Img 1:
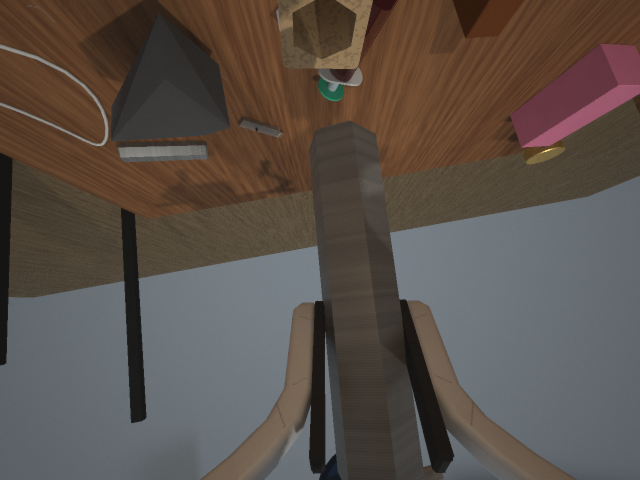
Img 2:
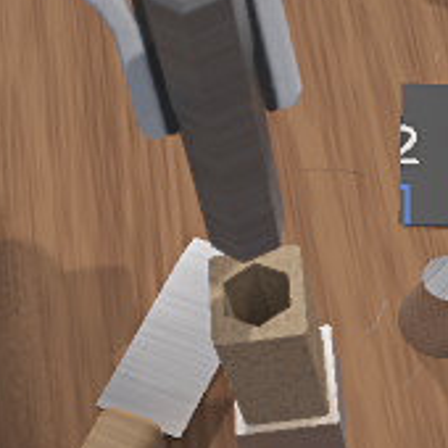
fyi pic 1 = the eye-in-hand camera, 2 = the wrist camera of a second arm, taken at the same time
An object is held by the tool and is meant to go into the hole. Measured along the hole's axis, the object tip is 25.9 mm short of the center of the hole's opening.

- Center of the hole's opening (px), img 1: x=323, y=30
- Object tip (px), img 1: x=340, y=138
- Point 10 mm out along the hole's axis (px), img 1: x=325, y=67
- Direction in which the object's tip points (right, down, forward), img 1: [-0.09, -0.98, 0.20]
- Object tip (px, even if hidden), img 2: x=248, y=233
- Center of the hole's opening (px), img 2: x=256, y=294
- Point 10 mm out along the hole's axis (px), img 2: x=248, y=268
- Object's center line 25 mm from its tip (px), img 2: x=229, y=150
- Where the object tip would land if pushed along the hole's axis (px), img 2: x=270, y=304
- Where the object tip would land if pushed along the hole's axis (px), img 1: x=334, y=42
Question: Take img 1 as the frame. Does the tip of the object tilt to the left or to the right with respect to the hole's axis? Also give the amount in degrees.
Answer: 3 deg left
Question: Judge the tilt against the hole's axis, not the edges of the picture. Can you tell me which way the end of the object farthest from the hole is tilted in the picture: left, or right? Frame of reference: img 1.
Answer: Right
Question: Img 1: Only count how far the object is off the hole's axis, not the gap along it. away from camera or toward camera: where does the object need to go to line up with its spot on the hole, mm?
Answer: toward camera, 3 mm
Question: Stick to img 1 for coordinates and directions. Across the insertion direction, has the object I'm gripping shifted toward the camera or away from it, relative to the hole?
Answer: It has shifted away from the camera.
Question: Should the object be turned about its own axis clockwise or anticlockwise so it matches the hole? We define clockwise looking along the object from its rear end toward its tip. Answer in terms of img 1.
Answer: Anticlockwise
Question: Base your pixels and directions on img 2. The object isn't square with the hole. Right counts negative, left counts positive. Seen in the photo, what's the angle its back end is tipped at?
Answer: -2°
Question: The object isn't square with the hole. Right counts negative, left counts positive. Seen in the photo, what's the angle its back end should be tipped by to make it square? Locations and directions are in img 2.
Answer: 2°
